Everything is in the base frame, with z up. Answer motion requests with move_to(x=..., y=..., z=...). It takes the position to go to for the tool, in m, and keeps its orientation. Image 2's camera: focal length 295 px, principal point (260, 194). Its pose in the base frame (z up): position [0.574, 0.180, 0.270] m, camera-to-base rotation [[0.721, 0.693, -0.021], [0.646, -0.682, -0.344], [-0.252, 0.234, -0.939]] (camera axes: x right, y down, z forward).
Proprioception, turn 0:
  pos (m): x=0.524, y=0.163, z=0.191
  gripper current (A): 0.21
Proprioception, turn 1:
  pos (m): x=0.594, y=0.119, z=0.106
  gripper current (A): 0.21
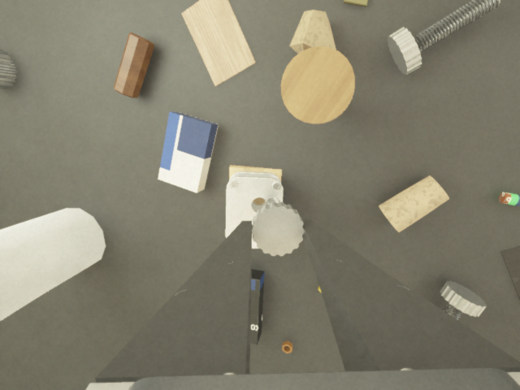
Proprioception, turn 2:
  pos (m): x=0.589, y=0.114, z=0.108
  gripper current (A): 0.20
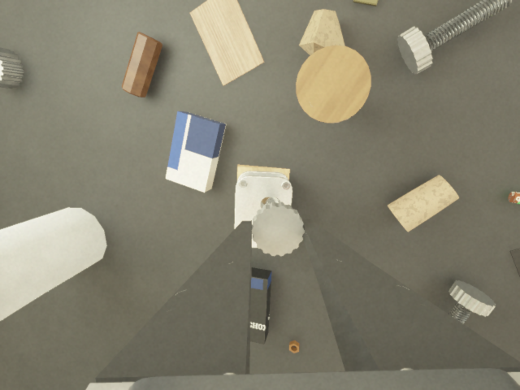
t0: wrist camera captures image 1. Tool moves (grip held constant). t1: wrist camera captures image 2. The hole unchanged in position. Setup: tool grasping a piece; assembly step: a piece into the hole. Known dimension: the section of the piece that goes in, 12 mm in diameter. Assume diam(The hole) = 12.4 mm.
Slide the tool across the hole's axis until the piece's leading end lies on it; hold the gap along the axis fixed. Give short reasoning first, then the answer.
Now at x=0.589, y=0.114, z=0.108
Move by x=-0.001, y=-0.004, z=0.001
x: 0.589 - 0.001 = 0.588
y: 0.114 - 0.004 = 0.110
z: 0.108 + 0.001 = 0.109
=> move_to(x=0.588, y=0.110, z=0.109)
